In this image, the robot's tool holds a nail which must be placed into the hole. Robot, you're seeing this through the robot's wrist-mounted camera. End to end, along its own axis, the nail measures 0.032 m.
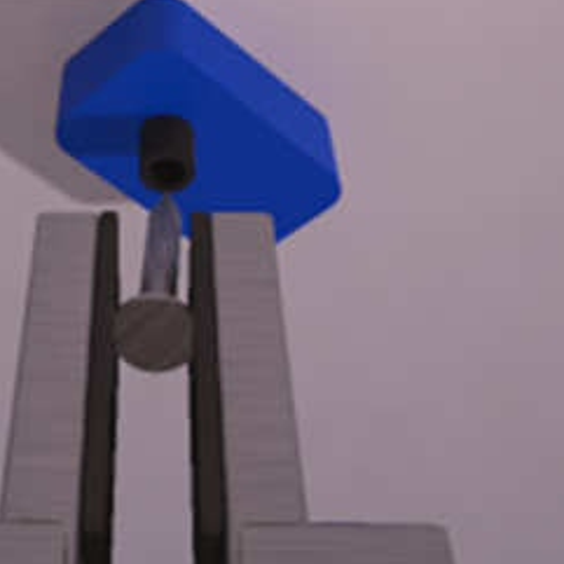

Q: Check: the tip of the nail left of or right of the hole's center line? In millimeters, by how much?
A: Right, 0.1 mm
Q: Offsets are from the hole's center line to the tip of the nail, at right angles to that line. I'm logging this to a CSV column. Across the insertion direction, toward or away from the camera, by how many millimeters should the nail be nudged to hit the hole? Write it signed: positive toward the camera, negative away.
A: -1.1
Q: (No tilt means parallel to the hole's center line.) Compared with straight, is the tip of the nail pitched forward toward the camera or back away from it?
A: The tip is pitched back away from the camera.
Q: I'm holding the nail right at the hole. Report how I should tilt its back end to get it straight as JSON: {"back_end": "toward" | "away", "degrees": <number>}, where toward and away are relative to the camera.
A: {"back_end": "away", "degrees": 15}
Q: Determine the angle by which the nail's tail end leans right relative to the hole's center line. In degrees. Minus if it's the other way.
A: -3
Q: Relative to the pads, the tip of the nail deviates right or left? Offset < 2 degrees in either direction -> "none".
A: Right
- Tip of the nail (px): (167, 194)
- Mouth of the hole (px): (166, 172)
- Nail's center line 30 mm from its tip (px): (155, 327)
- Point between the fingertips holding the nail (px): (154, 270)
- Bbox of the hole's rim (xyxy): [148, 158, 185, 185]
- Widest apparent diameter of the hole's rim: 37 px
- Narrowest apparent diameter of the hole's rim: 27 px
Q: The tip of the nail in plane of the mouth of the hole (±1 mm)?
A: No
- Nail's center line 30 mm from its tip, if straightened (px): (168, 376)
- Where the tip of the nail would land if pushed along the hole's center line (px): (166, 167)
